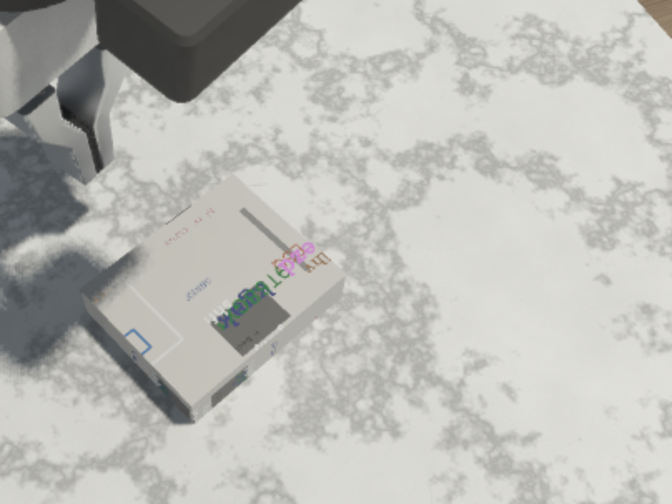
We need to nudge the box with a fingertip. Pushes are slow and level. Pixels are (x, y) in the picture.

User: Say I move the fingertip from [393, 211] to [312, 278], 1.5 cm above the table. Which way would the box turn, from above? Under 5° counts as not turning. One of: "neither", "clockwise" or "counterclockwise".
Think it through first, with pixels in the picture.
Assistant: In the picture, it goes mostly left.
The center of mass is at [214, 293]. Projected to the push's height, it's at [213, 287].
The push's line passes below the center of mass.
Pushing left, below the center of mass, turns it clockwise.
Answer: clockwise
